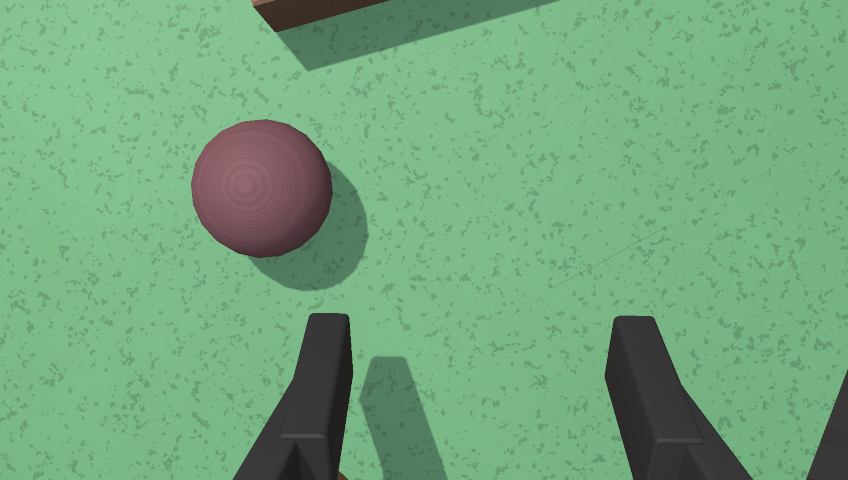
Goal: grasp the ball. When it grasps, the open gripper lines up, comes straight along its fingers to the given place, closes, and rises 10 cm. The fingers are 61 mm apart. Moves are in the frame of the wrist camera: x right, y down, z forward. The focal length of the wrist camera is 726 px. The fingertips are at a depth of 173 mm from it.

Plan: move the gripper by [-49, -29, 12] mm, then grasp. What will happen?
It's held firmly, and lifts cleanly.

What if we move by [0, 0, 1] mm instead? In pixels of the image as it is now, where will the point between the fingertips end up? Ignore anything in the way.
[479, 345]

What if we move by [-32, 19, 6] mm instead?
[346, 418]

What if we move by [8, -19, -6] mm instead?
[515, 268]

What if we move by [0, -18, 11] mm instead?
[476, 268]

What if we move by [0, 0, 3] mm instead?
[478, 344]

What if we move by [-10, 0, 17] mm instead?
[435, 337]

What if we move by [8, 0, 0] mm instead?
[511, 346]

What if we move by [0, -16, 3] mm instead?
[478, 277]
